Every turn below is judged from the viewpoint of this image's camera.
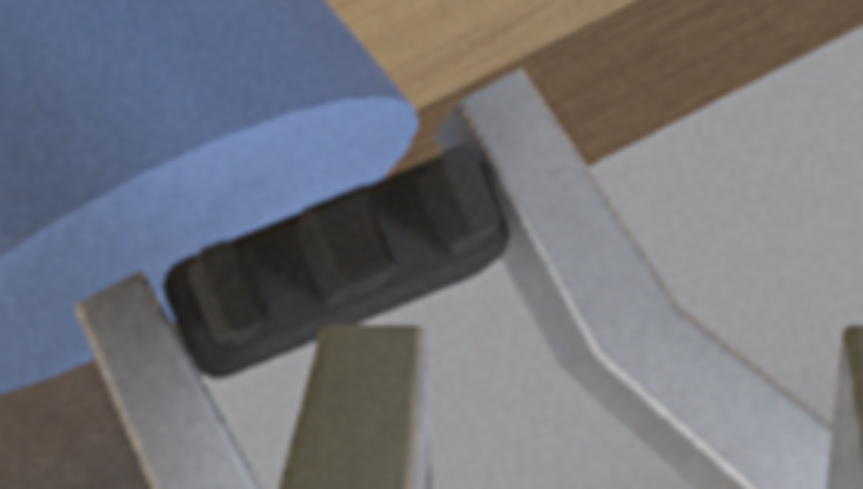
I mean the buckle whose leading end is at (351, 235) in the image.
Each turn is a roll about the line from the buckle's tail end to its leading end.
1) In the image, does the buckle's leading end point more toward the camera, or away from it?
Toward

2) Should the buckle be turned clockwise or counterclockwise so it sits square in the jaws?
Counterclockwise
